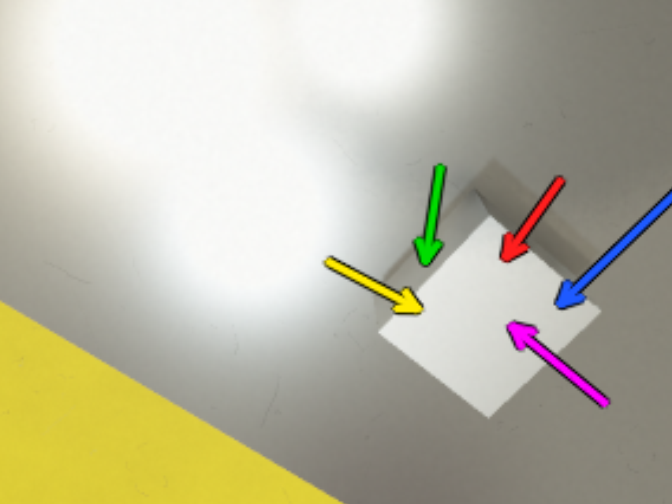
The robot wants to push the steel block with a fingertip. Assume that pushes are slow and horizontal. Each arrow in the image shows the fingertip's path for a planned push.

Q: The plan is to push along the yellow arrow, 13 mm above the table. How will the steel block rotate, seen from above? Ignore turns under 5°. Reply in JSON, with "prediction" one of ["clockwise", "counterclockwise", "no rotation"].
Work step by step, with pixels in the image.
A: The push goes from [329, 262] to [417, 308].
In the image, it goes mostly right.
The center of mass is at [481, 303].
The push's line passes below the center of mass.
Pushing right, below the center of mass, turns it counterclockwise.
Answer: {"prediction": "counterclockwise"}
